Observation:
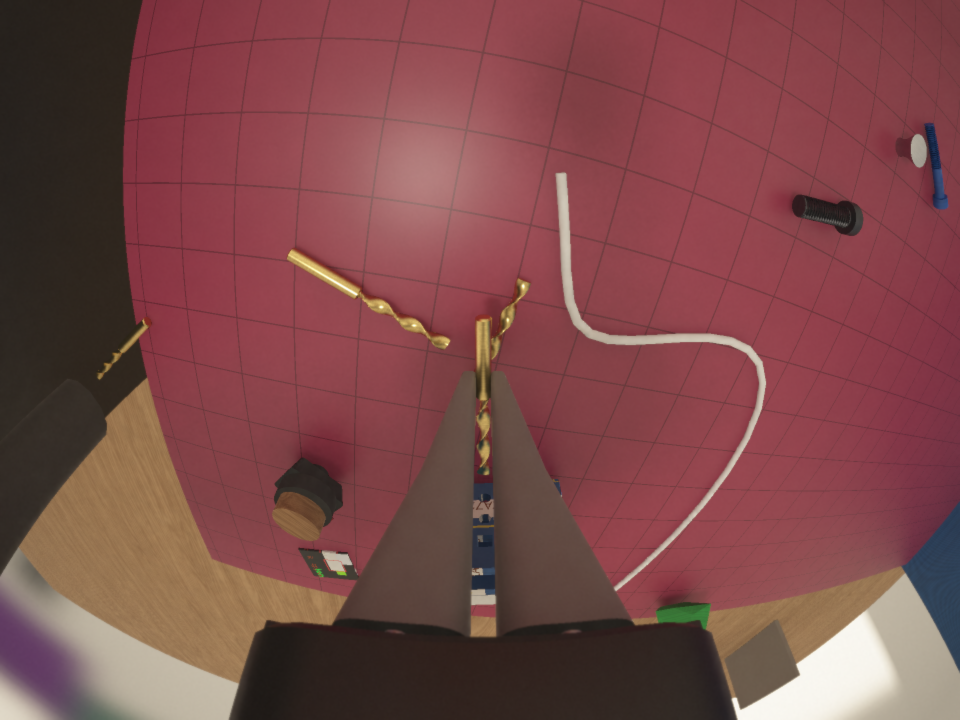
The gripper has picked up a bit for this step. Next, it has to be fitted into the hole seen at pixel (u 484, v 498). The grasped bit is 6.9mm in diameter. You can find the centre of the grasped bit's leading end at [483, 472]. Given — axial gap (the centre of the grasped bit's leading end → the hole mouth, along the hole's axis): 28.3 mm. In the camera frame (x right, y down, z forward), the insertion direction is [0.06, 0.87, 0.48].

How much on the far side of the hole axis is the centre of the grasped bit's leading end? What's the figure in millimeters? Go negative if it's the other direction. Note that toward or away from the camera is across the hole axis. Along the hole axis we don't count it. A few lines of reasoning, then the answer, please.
Leading end at [483, 472], hole at [484, 498]
Gap along the axis ≈ 28.3 mm
Pushed straight in, it lands at [486, 508]
Its miss has a component of 10.3 px toward the camera
Scale that way ≈ 1.3 px/mm
Offset = 10.3 / 1.3 = 7.9 mm
Answer: -7.9

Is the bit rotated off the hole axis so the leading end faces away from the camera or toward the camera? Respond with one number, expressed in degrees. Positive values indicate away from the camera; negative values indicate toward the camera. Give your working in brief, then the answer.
If it were straight, the bit would be seen about 46° from end-on
It's seen about 45° from end-on
Its back end leans 46 - 45 = 1° toward the camera, so its leading end points away from the camera
Answer: 1

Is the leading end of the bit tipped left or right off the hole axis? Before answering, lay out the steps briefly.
Leading end at [483, 472]
50 mm back along its center line: [483, 392]
If it were straight, that would be at [476, 391]
The difference has a component of 6.8 px right
At about 2.26 px/mm, that's 6.8 / 2.26 = 3.0 mm
Its back end leans asin(3.0 / 50) = 3° that way, so its leading end points left
Answer: left
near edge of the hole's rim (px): [485, 502]
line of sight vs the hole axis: 42°
